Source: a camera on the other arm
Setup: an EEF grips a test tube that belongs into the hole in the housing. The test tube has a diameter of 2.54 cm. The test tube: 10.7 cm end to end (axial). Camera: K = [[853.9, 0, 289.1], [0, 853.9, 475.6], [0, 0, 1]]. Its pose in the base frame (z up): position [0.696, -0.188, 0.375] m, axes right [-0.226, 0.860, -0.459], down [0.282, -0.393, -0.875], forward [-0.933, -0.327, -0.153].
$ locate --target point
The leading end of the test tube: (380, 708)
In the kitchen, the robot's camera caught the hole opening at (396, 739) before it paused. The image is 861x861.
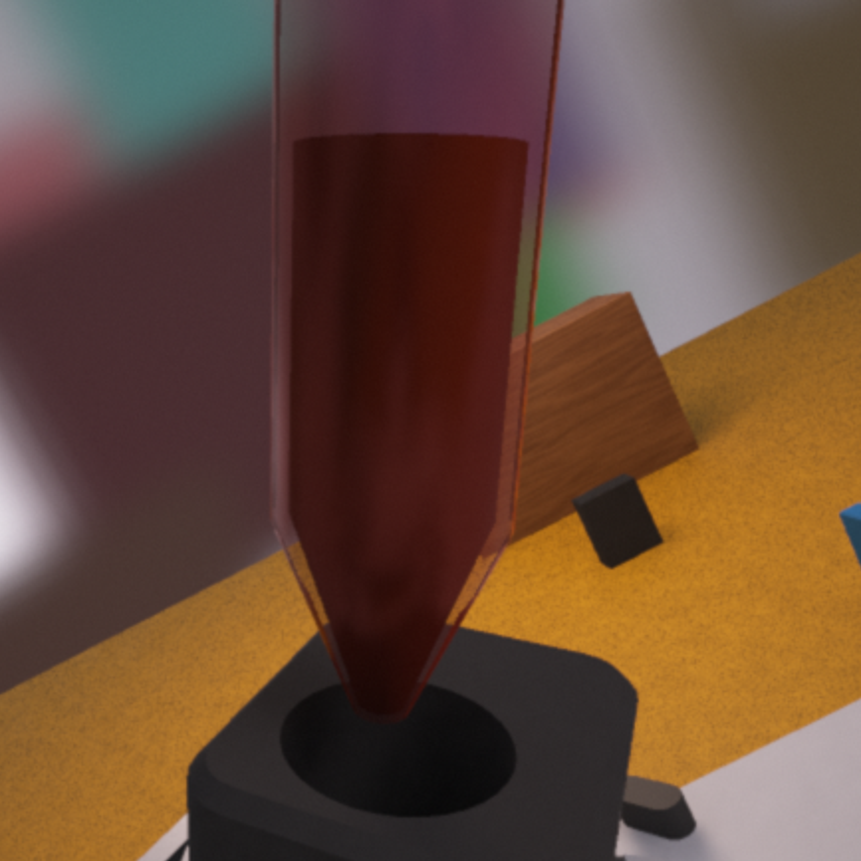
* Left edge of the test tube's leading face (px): (352, 705)
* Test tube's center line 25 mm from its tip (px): (391, 499)
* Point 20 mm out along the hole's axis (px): (405, 572)
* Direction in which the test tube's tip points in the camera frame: [-0.01, 0.96, 0.29]
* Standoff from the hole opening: 2 mm
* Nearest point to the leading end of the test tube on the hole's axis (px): (397, 722)
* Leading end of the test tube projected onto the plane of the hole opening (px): (380, 724)
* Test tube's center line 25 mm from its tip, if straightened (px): (391, 499)
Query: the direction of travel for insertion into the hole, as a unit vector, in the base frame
[0.00, -0.48, -0.88]
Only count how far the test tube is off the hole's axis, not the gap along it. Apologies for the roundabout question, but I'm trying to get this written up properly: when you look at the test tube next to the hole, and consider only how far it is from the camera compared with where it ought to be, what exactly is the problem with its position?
It's too far from the camera
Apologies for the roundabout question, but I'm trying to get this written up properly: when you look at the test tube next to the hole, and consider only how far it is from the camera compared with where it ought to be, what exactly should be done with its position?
Move it closer to the camera
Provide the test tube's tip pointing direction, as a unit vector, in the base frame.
[0.00, -0.48, -0.88]
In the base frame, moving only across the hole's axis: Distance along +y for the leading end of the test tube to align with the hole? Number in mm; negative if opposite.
+2
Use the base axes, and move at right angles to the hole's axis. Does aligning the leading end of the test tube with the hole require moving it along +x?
Yes
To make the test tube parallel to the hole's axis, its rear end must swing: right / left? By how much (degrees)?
0 degrees
